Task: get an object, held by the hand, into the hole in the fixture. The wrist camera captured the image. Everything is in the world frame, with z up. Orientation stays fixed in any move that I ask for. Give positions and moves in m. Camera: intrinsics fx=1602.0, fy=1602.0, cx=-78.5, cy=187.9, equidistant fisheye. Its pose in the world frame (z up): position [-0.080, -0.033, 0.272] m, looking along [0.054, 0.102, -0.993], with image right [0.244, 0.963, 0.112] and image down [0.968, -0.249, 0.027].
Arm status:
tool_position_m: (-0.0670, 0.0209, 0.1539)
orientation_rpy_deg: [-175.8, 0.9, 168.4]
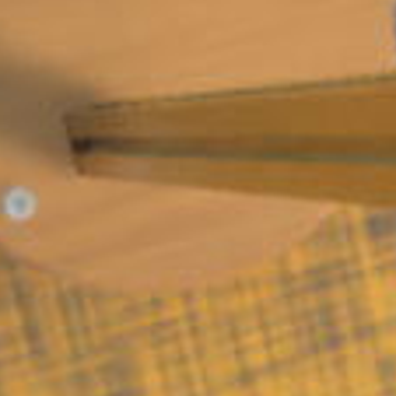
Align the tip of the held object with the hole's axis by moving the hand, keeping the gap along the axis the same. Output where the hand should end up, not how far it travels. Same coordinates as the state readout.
(-0.0670, 0.0209, 0.1539)

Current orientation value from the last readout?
[-175.8, 0.9, 168.4]
